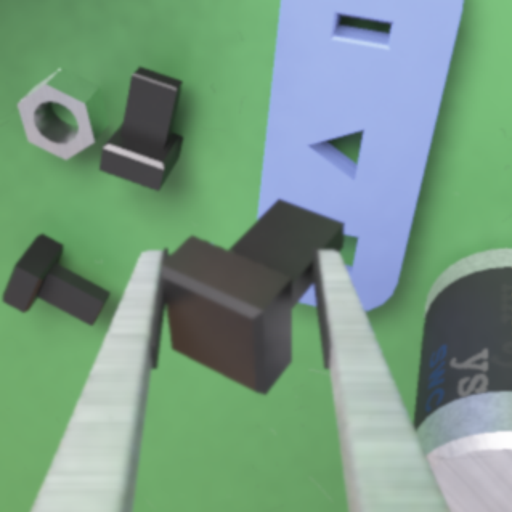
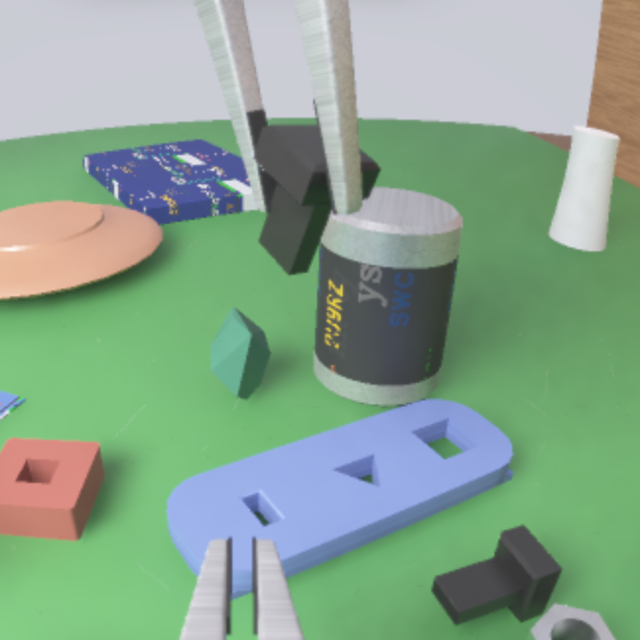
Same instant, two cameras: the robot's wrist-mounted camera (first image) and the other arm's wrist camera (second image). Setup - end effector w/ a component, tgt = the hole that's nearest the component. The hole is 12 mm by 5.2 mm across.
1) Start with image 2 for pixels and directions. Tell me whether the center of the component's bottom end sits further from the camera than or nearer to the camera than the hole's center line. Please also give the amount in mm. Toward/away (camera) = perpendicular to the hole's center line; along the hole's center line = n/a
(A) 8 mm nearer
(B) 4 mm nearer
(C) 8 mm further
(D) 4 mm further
D
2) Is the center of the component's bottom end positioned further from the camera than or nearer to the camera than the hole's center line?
further
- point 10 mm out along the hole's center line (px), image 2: (262,476)
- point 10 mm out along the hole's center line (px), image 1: (356,49)
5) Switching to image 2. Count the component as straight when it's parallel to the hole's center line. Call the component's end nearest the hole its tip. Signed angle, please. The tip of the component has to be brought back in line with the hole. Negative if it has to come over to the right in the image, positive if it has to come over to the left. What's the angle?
-15°
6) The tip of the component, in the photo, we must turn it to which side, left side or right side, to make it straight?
right
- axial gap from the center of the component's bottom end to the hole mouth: 65 mm
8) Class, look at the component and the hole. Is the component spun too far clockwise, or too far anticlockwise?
anticlockwise
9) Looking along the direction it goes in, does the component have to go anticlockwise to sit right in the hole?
No
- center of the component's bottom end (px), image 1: (312,221)
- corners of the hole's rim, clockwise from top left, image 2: (241,496), (259,490), (282,517), (264,524)
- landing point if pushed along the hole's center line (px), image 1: (365,52)
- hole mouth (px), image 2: (261,507)
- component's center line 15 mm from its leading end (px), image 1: (260,278)
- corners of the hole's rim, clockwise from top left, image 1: (336,15), (392,24), (387,46), (333,37)
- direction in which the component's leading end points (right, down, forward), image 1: [0.56, -0.51, 0.66]
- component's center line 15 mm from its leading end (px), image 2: (303,198)
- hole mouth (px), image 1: (362,30)
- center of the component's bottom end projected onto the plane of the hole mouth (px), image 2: (275,497)
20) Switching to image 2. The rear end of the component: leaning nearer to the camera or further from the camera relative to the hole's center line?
nearer
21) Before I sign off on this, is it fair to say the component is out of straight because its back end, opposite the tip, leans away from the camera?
No
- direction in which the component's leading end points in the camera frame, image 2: [-0.24, 0.59, 0.77]
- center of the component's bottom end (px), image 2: (282,258)
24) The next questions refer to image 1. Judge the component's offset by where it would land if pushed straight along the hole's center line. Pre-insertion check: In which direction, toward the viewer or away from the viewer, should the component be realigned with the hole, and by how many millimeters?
Toward the viewer, 5 mm
